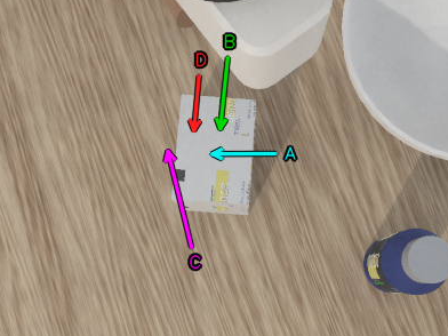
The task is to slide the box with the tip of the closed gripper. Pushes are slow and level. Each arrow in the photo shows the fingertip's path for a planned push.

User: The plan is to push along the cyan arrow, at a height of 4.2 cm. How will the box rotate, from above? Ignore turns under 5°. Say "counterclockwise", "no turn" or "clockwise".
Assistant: no turn
